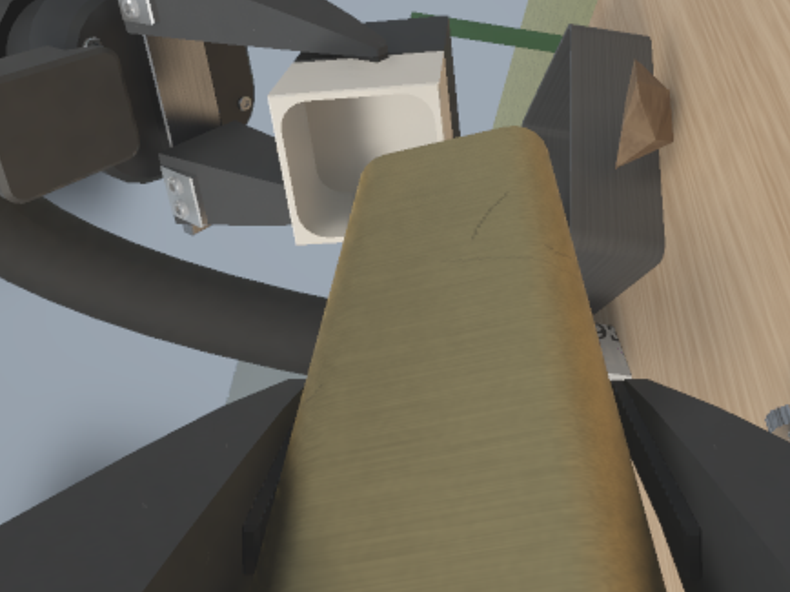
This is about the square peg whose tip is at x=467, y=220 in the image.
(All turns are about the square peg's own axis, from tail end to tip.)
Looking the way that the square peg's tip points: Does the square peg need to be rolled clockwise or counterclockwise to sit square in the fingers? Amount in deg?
13.4° clockwise
